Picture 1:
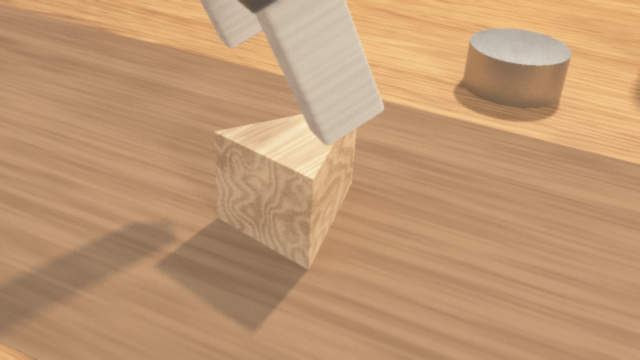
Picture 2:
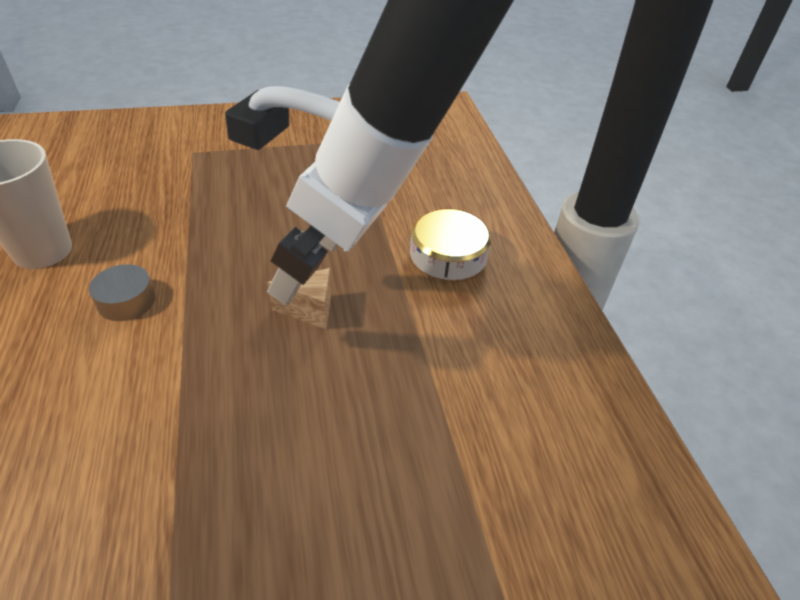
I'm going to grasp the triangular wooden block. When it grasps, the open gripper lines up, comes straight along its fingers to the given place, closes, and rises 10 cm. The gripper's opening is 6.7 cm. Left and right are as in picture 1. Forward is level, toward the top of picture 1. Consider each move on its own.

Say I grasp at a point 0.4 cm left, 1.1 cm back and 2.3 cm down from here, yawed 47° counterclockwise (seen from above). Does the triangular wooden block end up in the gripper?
No

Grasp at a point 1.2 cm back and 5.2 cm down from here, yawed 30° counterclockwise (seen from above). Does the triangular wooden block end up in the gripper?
Yes

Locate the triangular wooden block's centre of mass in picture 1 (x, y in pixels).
(295, 179)

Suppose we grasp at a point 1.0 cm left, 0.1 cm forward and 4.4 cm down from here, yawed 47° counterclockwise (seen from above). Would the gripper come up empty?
No

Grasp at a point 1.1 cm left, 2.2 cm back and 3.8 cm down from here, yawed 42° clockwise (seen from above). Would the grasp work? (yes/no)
no

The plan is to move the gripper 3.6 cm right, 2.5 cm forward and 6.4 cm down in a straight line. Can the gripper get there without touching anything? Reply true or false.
false

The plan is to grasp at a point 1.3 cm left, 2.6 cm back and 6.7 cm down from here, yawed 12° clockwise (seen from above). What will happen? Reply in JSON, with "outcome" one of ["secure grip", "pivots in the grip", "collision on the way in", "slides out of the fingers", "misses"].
{"outcome": "collision on the way in"}

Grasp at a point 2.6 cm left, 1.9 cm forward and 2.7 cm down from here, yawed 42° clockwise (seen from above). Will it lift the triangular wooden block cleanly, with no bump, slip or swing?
No

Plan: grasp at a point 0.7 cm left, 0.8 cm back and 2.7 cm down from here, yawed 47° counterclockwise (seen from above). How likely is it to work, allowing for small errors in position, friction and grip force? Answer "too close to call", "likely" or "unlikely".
too close to call

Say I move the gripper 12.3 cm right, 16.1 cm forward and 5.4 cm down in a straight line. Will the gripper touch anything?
Yes

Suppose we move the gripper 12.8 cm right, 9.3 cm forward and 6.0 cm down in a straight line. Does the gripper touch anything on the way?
Yes.
